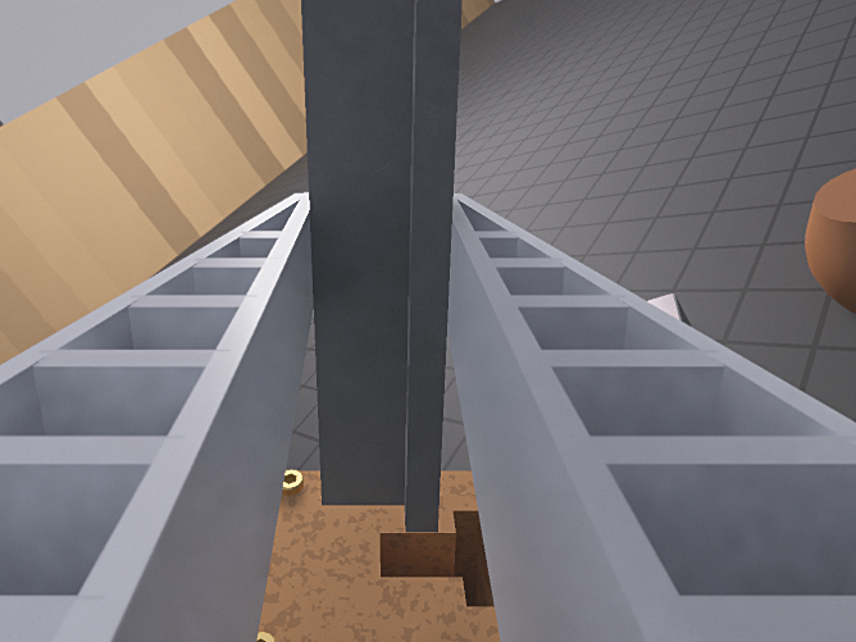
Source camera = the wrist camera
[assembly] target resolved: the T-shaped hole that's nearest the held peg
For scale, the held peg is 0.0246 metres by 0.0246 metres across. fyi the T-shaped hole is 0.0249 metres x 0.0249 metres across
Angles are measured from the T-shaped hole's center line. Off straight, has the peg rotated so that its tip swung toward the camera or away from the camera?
Away from the camera
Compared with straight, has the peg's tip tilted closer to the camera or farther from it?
Farther from the camera.
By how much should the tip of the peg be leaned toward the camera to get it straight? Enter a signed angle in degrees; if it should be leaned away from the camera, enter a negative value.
3°
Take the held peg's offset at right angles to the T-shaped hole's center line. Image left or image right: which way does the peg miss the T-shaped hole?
Image left
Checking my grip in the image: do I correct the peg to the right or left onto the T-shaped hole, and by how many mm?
Right, 13.0 mm
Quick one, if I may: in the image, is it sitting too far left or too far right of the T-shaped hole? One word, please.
left
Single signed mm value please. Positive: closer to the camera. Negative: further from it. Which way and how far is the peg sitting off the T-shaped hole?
-3.1
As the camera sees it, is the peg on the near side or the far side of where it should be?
the far side
